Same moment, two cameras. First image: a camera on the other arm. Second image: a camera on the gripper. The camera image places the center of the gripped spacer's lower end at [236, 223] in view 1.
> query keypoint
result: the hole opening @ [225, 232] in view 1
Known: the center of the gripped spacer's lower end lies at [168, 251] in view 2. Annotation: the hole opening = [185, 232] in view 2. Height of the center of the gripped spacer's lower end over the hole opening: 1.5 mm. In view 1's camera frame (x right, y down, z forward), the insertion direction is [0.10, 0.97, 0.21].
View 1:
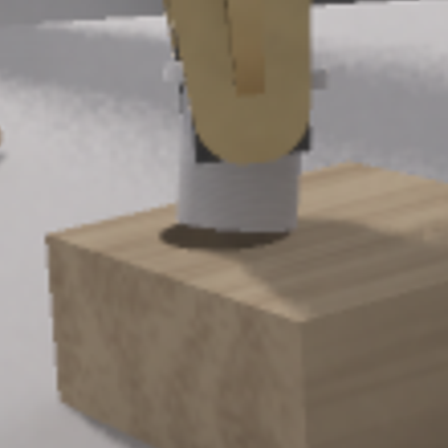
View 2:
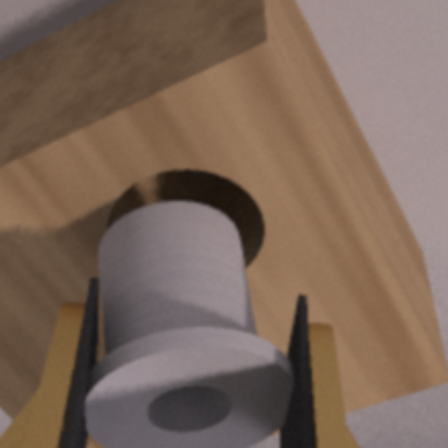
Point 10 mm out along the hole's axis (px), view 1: [219, 151]
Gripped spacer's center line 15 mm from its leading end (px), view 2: [185, 376]
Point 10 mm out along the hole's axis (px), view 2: [183, 303]
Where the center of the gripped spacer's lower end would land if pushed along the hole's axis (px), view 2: [169, 241]
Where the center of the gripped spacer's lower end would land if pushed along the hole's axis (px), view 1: [236, 235]
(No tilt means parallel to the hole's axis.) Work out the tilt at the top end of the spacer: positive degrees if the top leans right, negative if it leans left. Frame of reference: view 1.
+6.9°
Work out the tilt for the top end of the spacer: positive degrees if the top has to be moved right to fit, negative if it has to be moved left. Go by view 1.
-6.9°
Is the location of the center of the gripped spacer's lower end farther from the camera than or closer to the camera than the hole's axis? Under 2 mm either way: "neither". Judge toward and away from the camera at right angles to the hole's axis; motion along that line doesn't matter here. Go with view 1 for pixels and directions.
neither
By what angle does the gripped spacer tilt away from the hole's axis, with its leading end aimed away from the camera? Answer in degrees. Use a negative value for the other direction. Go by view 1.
-8.2
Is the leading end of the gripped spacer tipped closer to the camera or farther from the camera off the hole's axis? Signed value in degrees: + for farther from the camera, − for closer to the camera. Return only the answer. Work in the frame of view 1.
-8.2
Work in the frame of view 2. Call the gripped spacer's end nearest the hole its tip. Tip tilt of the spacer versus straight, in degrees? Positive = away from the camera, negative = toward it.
-7.9°
